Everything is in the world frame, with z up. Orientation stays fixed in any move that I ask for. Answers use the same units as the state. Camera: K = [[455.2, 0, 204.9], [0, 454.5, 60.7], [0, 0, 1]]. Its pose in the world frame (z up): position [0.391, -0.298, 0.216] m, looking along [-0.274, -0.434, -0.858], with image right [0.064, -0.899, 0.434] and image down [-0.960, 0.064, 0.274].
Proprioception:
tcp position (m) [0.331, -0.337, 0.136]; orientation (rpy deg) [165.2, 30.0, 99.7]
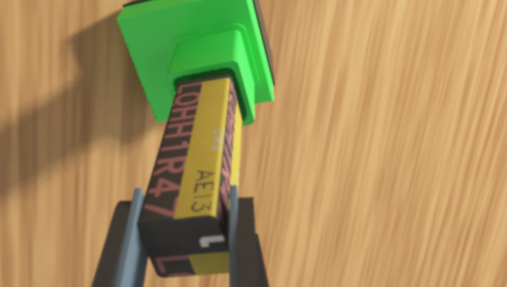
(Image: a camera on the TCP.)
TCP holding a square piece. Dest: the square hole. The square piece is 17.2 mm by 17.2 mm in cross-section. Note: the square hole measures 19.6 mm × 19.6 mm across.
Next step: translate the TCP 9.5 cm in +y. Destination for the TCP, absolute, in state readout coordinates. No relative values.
[0.331, -0.242, 0.136]
